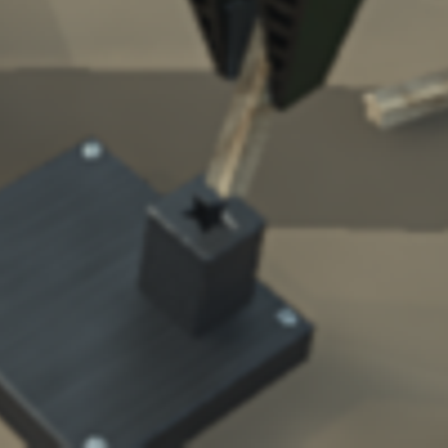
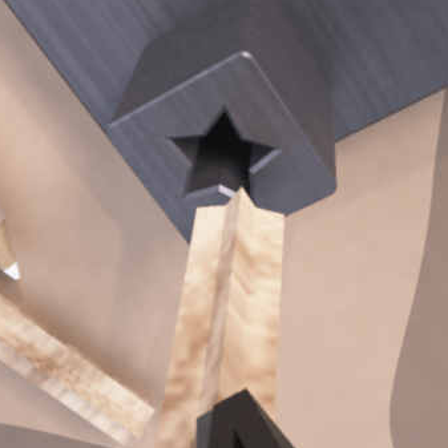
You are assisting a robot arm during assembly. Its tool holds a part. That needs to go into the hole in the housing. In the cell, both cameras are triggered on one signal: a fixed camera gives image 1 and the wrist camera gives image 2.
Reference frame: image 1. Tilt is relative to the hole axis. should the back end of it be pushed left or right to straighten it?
left
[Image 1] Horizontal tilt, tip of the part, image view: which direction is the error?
Left
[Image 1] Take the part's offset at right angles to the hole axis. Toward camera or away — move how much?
4.6 mm toward the camera.
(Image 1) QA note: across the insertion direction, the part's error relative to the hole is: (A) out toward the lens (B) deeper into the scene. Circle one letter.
B
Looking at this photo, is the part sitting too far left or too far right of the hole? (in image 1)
It's sitting too far right.
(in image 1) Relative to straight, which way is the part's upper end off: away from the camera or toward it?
Its upper end is off away from the camera.
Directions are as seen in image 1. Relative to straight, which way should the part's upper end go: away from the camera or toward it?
Its upper end should go toward the camera.
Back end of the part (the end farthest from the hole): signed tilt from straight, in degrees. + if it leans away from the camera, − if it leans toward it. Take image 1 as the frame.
3°
